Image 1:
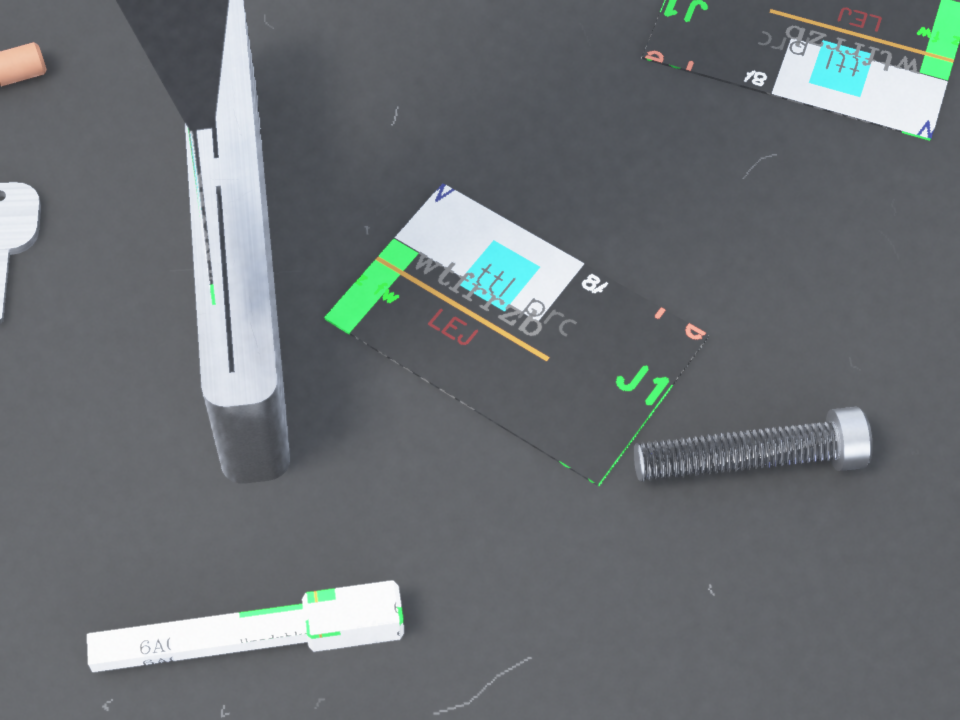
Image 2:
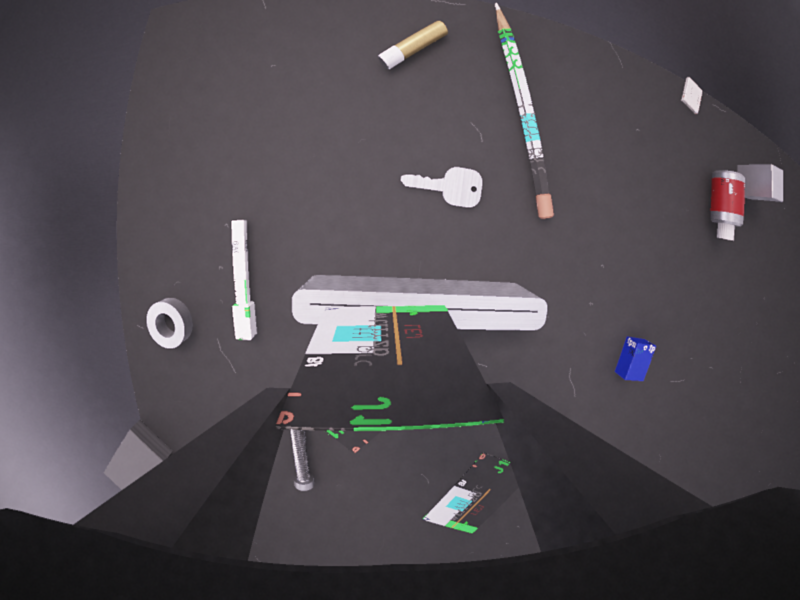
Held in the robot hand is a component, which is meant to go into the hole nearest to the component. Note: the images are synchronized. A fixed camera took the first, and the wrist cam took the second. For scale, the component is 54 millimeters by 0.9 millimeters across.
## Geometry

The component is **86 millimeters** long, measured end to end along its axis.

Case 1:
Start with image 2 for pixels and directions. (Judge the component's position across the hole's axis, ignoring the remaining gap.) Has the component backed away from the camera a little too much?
No

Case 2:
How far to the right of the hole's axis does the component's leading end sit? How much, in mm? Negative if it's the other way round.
9.8

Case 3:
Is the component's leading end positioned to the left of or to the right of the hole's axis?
right

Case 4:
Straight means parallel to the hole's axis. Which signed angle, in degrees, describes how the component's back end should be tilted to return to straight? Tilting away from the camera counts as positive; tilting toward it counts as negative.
-3.1°

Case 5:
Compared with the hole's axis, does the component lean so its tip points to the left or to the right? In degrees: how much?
1.0° left

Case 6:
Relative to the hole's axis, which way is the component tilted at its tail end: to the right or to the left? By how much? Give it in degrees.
1.0° right

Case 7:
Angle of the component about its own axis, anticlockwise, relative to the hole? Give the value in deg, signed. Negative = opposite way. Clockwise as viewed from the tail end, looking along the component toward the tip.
3.3
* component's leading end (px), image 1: (201, 211)
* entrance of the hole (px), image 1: (224, 275)
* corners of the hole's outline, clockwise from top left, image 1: (215, 189), (221, 188), (234, 368), (228, 369)
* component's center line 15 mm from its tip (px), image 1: (196, 172)
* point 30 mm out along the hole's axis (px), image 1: (209, 201)
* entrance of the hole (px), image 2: (364, 306)
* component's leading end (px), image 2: (385, 307)
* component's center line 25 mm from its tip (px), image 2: (386, 328)
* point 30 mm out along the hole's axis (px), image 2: (360, 326)
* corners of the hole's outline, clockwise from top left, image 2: (311, 302), (417, 306), (417, 309), (311, 305)
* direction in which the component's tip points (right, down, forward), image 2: [-0.05, -0.30, 0.95]
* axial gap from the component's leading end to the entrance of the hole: 12.9 mm
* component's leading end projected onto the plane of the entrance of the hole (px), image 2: (385, 299)
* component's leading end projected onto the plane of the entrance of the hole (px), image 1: (207, 243)
